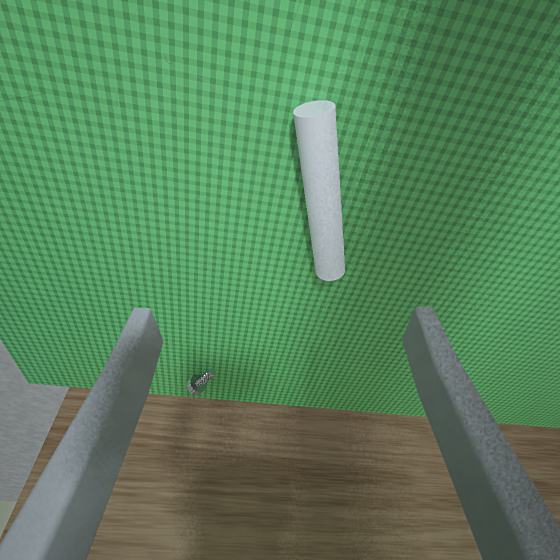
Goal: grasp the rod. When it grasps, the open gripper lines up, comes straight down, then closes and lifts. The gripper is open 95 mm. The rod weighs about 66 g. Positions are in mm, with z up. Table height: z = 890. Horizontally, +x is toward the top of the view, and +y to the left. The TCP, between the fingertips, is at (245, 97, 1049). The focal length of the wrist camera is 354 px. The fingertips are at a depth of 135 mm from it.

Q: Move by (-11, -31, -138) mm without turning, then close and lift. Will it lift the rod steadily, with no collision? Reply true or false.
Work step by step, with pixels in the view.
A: Open fingertips: (256, 174) and (397, 173)
Their height above the table: 21 mm
Way in: clear.
The fingers overlap it by 5 mm from their tips.
They meet a corner or a slope.
That's too steep for friction to hold.
Answer: false
